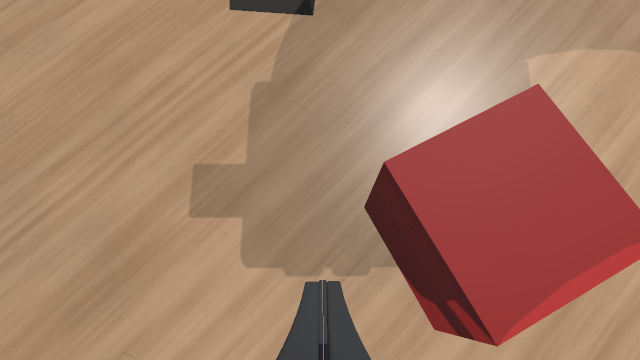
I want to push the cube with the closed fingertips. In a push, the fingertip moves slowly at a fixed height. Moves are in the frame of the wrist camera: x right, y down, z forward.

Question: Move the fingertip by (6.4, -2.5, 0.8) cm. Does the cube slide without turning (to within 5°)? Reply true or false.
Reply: true
